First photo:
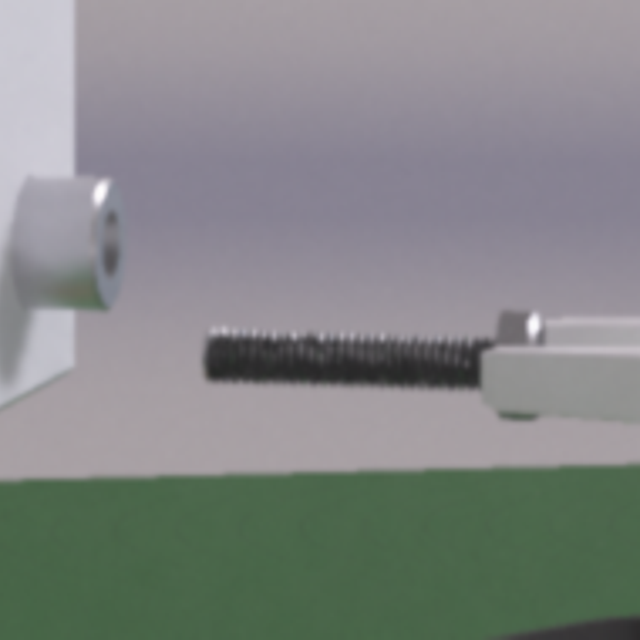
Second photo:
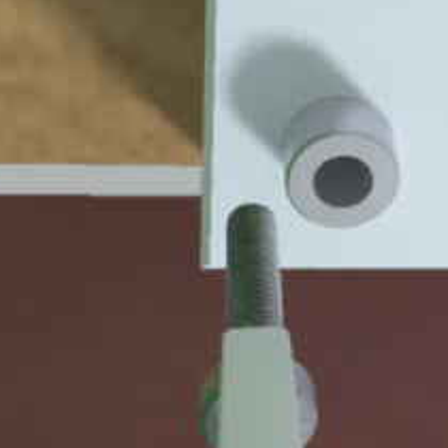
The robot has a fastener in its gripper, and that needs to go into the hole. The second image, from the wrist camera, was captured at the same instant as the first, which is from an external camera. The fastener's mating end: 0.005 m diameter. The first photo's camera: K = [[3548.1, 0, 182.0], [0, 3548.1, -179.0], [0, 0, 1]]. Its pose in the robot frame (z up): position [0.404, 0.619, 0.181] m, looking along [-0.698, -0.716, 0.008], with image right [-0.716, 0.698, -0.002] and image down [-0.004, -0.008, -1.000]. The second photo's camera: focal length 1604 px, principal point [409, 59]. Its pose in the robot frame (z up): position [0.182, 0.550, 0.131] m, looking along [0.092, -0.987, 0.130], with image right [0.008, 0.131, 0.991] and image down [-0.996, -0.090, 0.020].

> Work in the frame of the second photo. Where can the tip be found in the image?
[251, 222]

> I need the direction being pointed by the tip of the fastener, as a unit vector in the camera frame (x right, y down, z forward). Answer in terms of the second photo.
[-0.11, -0.46, 0.88]

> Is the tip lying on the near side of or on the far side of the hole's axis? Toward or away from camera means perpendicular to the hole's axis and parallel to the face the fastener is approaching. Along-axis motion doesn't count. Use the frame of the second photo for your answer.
Near side

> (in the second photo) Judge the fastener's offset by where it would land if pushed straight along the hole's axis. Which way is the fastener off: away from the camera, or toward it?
toward

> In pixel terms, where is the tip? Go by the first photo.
[208, 355]

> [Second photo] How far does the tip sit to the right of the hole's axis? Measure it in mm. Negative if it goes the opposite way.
-9

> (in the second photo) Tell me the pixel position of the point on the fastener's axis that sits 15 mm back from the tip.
[254, 314]

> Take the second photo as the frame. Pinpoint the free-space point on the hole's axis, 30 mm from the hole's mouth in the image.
[367, 362]

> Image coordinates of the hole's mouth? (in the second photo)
[343, 182]

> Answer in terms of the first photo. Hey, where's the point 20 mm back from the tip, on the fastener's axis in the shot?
[429, 362]

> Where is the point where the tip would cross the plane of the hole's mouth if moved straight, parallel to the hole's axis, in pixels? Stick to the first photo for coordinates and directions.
[108, 352]

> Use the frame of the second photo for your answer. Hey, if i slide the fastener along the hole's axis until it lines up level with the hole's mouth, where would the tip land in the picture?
[249, 173]

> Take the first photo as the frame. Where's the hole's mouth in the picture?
[111, 244]

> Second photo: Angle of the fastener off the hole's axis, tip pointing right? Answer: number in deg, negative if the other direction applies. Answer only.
0

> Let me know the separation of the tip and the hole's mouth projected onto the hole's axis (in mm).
9 mm

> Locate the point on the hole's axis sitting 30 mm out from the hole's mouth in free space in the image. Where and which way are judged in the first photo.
[439, 252]
